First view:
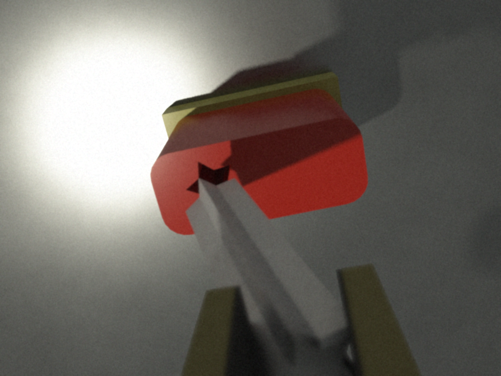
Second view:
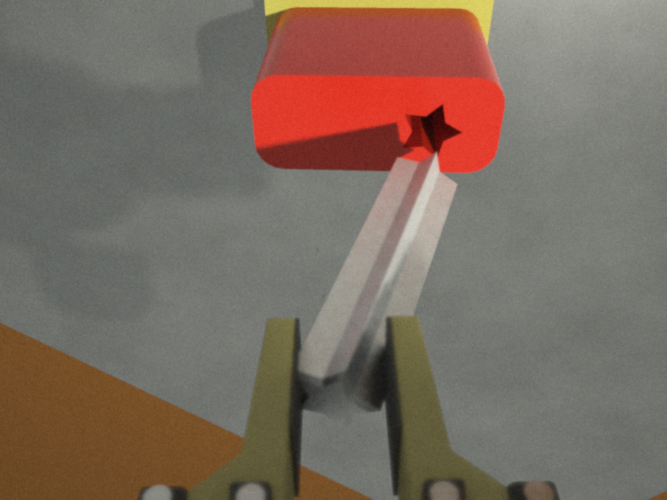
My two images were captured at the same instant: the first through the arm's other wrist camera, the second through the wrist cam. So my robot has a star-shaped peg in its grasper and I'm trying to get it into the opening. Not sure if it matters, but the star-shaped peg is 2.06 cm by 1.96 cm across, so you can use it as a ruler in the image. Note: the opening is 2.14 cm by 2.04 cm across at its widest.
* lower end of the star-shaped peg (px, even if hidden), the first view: (214, 200)
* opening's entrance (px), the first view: (212, 184)
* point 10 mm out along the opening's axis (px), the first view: (210, 193)
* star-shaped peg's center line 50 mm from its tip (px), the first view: (252, 263)
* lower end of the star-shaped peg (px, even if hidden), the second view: (424, 176)
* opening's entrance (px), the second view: (429, 131)
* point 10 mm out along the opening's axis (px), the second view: (431, 146)
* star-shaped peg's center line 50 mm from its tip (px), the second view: (383, 275)
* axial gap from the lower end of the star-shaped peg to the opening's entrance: 24.6 mm
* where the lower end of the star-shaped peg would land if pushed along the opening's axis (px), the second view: (420, 138)
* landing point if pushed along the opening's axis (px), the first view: (218, 177)
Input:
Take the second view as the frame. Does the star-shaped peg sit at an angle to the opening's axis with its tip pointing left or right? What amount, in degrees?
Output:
right, 15.2°
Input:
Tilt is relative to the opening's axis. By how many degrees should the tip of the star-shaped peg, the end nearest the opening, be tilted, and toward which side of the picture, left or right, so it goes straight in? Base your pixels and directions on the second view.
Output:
15.2° to the left
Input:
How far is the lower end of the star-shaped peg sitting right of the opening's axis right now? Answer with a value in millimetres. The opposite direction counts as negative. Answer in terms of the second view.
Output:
-3.5
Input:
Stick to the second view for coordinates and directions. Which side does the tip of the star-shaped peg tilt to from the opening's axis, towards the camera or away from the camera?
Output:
away
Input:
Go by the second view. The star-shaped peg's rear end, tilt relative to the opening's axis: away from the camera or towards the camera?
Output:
towards
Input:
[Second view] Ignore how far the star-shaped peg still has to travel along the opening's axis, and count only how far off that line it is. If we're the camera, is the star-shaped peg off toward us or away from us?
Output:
away from us
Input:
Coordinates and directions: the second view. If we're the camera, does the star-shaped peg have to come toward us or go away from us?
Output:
toward us
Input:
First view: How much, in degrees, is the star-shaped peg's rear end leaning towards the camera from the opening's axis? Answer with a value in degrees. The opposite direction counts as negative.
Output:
+6.1
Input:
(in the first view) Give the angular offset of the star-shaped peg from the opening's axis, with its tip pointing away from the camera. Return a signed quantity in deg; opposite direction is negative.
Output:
+6.1
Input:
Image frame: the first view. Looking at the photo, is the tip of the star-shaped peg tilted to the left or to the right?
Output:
To the left.
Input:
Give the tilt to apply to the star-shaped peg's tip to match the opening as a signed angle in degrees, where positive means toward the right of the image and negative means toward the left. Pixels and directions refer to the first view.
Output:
+14.3°
